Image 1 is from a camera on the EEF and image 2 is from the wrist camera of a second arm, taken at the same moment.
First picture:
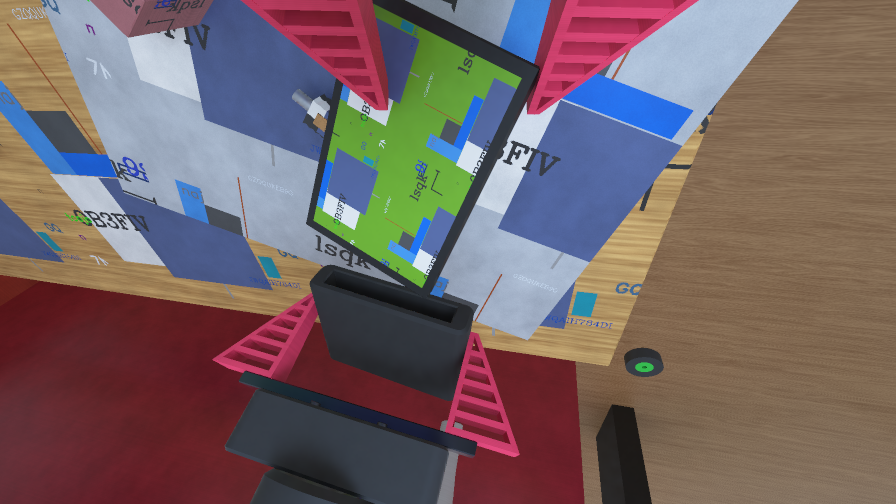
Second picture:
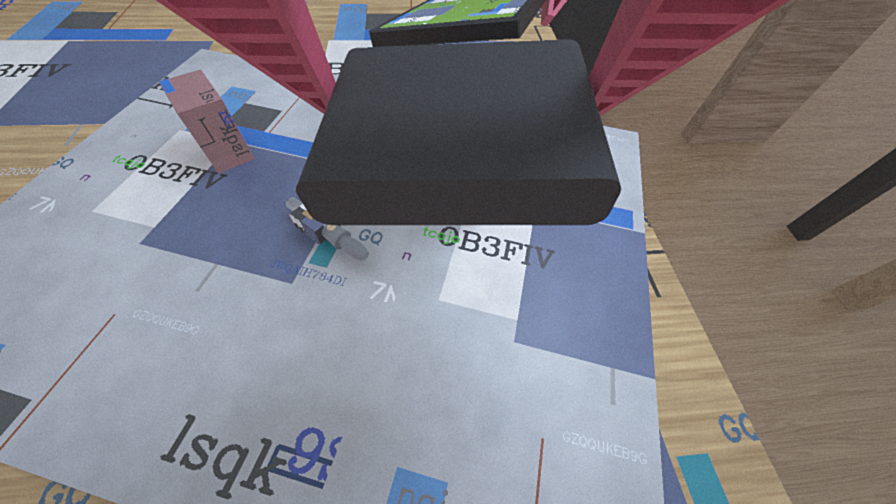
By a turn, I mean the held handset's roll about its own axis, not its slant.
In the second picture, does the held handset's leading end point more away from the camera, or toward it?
Toward
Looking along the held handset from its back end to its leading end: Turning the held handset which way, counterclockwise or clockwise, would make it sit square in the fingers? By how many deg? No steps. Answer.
22° counterclockwise
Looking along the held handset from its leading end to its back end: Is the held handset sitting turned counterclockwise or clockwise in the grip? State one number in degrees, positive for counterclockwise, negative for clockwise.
22
